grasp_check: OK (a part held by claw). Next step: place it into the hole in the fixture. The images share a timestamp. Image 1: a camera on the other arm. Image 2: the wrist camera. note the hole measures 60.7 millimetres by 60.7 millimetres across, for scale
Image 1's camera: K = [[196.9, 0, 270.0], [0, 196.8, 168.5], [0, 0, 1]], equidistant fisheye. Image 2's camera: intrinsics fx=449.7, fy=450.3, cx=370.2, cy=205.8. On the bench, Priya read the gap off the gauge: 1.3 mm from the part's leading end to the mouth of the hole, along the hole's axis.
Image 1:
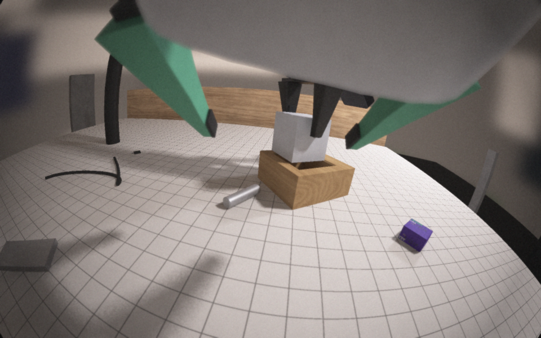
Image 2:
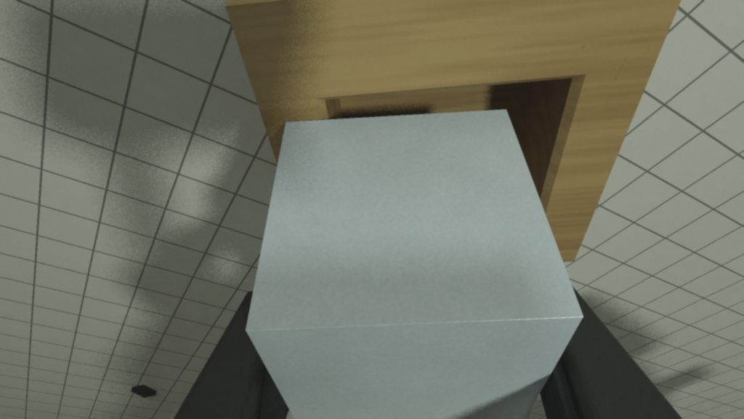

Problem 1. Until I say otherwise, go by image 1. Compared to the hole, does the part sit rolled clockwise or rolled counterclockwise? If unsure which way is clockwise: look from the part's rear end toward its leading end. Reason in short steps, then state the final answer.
Across its leading end, its midline runs from (280, 155) to (312, 154)
Matched to the hole, that would run from (281, 156) to (311, 154)
So it's rolled about 2° clockwise
Answer: clockwise
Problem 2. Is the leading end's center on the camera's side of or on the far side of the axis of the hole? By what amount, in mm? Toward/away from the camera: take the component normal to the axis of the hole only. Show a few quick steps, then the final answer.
Image 1: leading end at (297, 155), hole at (304, 159)
Image 2: leading end at (397, 192), hole at (444, 182)
Let g be the gap along the axis, d the offset away from image 1's camera, and s the offset to the right in image 1
s ≈ -10.1 mm
In image 1 it looks 4.1 mm out along the axis: 0.96 g + 0.29 d + 0.01 s = 4.1
In image 2 it looks 0.5 mm out along the axis: 0.71 g - 0.53 d - 0.47 s = 0.5
Solving: g = 1.4 mm, d = 9.9 mm
Answer: far side, 9.9 mm
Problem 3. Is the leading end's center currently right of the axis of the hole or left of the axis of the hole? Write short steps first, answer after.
Leading end at (297, 155), hole at (304, 159)
Gap along the axis ≈ 1.3 mm
Pushed straight in, it lands at (297, 155)
Its miss has a component of 7.2 px left
Scale that way ≈ 0.71 px/mm
Offset = 7.2 / 0.71 = 10.1 mm
Answer: left
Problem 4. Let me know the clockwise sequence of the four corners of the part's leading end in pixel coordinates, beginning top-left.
(271, 150), (301, 149), (324, 160), (291, 162)
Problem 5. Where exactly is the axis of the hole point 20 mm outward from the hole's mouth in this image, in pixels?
(306, 145)
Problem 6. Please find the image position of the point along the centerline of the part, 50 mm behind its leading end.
(302, 120)
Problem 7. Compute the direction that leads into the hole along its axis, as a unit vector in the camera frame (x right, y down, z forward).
[-0.10, 0.93, 0.36]
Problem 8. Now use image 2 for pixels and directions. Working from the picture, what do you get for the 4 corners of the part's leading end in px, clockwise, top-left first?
(285, 121), (506, 109), (480, 246), (317, 253)
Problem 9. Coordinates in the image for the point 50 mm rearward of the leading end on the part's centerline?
(408, 355)
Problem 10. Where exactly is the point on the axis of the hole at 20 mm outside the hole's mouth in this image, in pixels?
(454, 235)
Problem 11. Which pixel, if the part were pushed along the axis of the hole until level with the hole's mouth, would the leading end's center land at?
(396, 189)
